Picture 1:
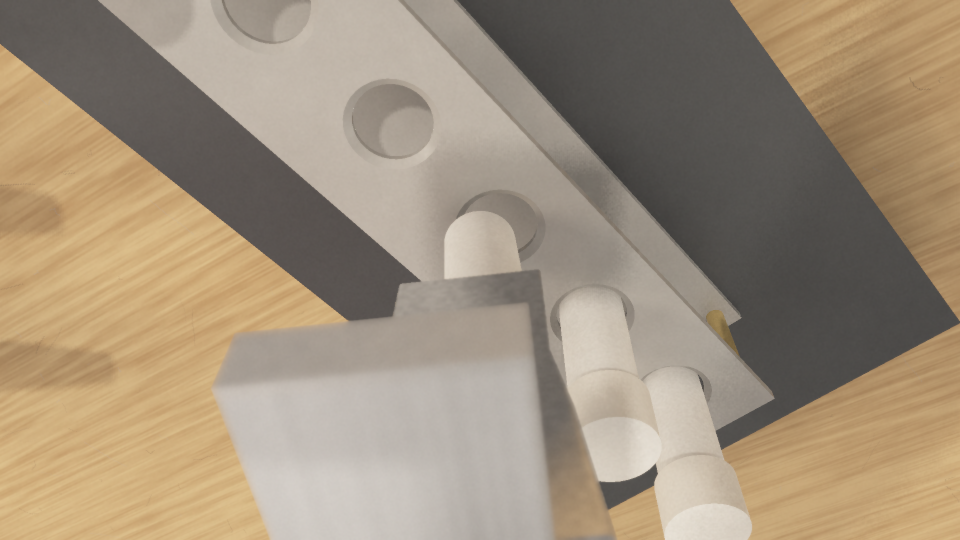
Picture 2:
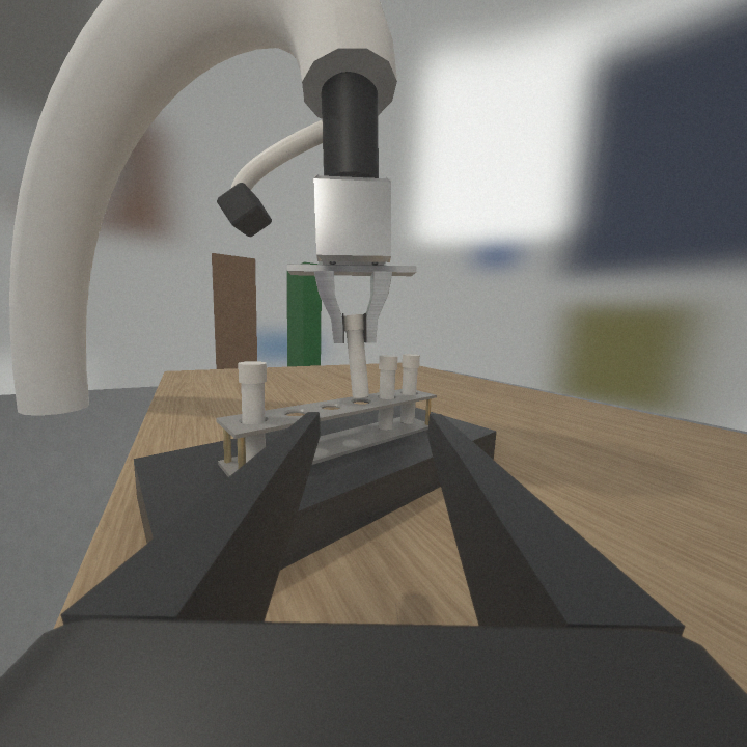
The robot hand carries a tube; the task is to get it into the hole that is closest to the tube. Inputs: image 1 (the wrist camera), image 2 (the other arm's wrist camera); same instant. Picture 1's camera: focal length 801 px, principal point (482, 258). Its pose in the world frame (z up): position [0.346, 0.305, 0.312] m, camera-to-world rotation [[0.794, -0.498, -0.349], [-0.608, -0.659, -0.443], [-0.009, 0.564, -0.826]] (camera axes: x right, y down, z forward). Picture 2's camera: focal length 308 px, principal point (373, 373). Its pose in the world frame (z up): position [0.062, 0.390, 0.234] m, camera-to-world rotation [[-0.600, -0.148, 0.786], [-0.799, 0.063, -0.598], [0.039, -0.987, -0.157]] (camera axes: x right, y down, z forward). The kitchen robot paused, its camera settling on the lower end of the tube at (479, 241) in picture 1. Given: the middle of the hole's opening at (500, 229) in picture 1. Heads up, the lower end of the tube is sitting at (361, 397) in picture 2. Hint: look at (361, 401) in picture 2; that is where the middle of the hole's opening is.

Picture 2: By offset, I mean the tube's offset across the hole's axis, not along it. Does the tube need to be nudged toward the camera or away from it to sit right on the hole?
Away from it
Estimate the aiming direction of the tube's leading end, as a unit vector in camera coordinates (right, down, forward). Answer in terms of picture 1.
[-0.05, -0.45, 0.89]
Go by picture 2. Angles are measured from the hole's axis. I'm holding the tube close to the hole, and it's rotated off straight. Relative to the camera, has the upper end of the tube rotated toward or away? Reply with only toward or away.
away
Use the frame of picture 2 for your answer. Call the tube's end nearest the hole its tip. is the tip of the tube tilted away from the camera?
no
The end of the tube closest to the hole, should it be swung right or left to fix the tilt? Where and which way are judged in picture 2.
It should be swung left.
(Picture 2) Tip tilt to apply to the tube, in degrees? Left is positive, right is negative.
+7°
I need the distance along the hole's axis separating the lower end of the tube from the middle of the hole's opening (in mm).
4.9 mm
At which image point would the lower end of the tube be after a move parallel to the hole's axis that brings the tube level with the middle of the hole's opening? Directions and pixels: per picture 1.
(480, 229)
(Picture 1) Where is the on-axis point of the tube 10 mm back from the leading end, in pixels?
(481, 262)
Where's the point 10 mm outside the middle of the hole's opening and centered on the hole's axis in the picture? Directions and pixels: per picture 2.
(361, 390)
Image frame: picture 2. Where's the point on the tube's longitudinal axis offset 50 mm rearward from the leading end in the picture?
(355, 342)
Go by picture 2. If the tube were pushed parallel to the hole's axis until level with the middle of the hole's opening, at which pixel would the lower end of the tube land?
(360, 402)
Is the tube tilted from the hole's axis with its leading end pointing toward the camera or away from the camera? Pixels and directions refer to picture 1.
Away
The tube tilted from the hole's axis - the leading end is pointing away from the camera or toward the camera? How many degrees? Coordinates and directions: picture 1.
Away, 8°
